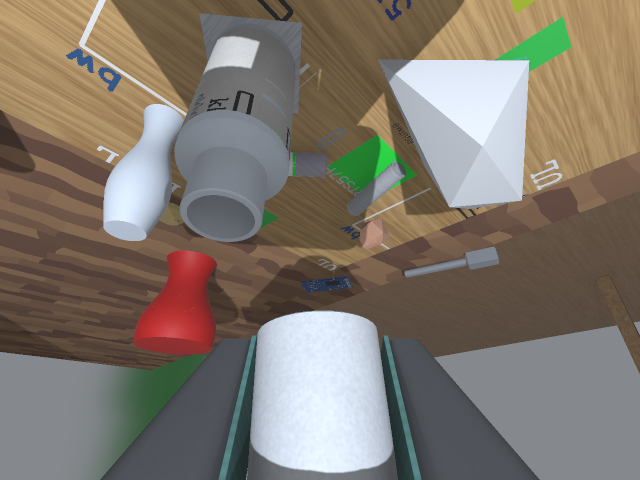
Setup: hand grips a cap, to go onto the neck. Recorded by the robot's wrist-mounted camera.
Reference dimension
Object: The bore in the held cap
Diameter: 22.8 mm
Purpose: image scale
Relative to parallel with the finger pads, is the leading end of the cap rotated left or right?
Left
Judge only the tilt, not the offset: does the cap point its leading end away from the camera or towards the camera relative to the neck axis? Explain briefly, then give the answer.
Leading end at (317, 334)
20 mm back along its center line: (321, 439)
If it were straight, that would be at (318, 438)
The difference has a component of 0.7 px away from the camera
At about 1.24 px/mm, that's 0.7 / 1.24 = 0.6 mm
Its back end leans asin(0.6 / 20) = 2° that way, so its leading end points towards the camera
Final answer: Towards
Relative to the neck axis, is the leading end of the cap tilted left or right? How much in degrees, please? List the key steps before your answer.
Leading end at (317, 334)
20 mm back along its center line: (321, 439)
If it were straight, that would be at (318, 438)
The difference has a component of 3.5 px right
At about 5.3 px/mm, that's 3.5 / 5.3 = 0.7 mm
Its back end leans asin(0.7 / 20) = 2° that way, so its leading end points left
Final answer: Left, 2 degrees
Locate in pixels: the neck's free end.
(221, 218)
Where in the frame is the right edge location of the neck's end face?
(260, 222)
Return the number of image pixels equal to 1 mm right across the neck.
3.7
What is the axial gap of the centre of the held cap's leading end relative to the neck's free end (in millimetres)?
32.8 mm
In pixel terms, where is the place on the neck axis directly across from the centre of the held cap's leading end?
(196, 332)
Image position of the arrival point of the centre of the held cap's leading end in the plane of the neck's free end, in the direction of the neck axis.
(316, 221)
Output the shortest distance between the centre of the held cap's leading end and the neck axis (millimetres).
26.4 mm
